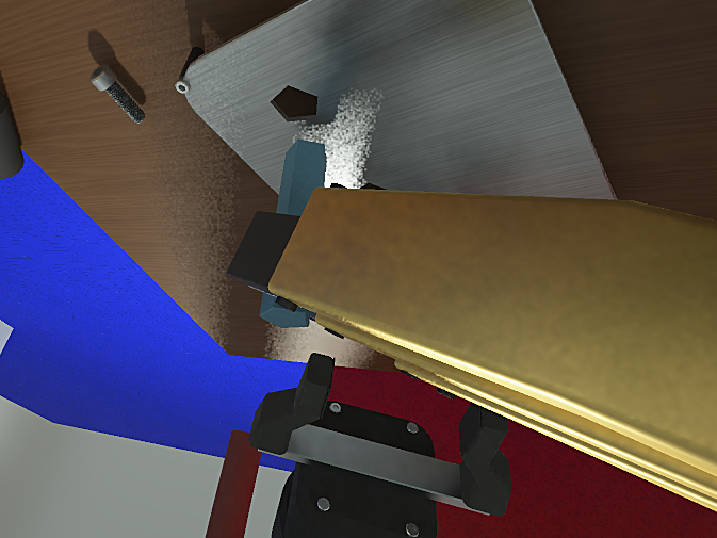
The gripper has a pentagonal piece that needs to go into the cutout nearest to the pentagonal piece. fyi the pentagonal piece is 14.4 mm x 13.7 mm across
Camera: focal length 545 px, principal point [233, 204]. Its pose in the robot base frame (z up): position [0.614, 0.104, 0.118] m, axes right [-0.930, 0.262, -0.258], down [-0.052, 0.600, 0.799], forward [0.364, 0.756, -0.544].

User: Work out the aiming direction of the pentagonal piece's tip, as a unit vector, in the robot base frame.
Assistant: [0.08, -0.03, -1.00]

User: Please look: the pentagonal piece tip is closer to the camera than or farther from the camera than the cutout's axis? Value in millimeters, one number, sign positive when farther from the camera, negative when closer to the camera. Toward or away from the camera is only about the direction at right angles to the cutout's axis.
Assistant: 13.2

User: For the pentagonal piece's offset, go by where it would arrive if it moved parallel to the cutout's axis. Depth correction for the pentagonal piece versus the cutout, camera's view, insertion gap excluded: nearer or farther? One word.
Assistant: nearer

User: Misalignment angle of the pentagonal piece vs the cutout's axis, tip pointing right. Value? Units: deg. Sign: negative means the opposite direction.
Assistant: -5

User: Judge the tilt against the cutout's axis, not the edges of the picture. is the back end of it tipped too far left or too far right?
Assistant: right

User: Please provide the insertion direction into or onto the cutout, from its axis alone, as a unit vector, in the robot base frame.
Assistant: [0.00, 0.00, -1.00]

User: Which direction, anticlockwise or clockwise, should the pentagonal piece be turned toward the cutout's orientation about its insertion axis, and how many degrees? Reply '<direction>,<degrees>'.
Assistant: clockwise,9

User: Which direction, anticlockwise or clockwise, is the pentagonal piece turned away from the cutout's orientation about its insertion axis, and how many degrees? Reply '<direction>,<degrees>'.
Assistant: anticlockwise,9

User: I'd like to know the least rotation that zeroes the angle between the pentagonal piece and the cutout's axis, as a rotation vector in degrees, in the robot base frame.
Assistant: [2, 4, 0]

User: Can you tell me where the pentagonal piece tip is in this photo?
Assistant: [307, 152]

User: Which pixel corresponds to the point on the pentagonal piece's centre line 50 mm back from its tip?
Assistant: [290, 283]

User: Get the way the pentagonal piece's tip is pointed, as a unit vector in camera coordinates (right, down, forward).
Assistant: [0.18, -0.82, 0.55]

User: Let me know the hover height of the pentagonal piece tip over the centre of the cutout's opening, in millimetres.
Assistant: 7.1 mm

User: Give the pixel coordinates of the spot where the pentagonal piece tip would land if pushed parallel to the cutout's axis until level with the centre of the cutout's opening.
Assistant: [311, 137]
